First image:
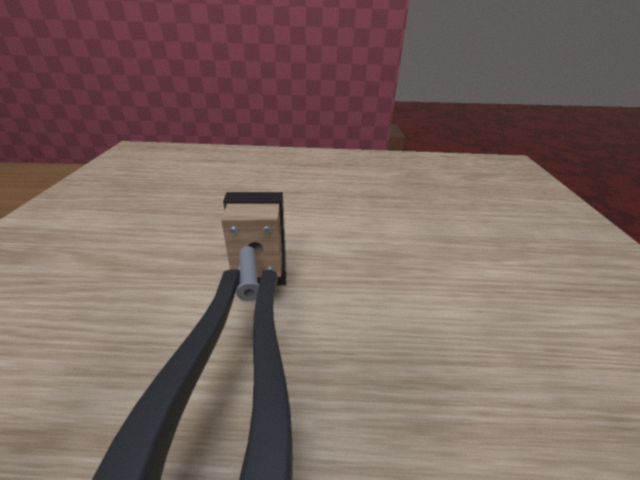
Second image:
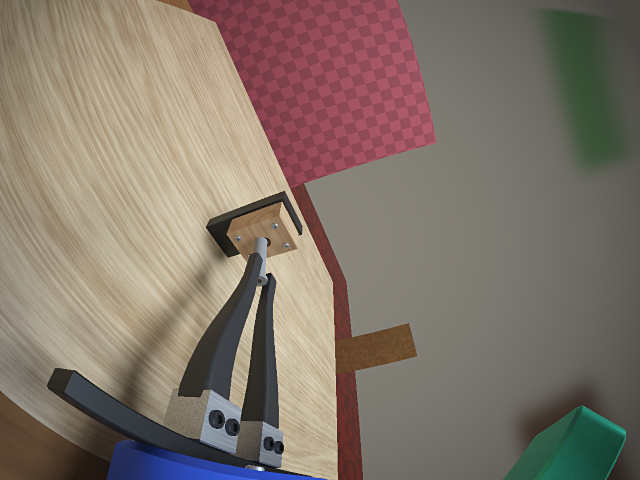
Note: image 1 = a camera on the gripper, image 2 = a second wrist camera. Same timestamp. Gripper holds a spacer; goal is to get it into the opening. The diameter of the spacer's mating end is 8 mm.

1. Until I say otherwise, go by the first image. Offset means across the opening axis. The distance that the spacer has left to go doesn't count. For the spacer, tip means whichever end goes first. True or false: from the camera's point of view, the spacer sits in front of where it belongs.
False
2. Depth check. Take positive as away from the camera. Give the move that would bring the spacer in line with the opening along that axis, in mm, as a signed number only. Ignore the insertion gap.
-1
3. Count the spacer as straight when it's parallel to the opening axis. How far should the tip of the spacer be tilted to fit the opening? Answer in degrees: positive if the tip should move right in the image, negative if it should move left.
+8.5°
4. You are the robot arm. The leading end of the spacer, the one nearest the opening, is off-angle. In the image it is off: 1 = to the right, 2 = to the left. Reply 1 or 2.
2
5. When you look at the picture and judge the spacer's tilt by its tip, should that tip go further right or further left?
The tip should go further right.
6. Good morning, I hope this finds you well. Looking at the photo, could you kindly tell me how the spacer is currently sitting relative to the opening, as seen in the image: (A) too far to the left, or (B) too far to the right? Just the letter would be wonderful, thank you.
A
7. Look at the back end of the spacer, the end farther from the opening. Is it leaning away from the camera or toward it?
Toward it
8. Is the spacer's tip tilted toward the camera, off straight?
No.
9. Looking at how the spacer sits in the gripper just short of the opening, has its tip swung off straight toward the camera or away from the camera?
Its tip has swung 2.4° away from the camera.
